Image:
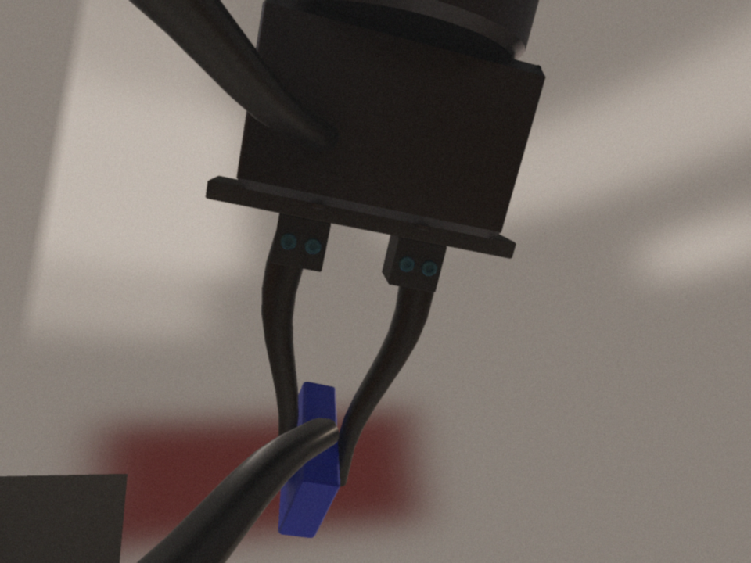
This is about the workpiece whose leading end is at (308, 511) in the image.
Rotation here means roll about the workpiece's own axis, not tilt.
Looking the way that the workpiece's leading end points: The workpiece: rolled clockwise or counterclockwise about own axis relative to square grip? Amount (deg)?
6 degrees counterclockwise
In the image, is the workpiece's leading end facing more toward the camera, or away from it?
toward
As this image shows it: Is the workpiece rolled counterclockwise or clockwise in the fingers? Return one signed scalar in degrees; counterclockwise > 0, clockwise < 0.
-6
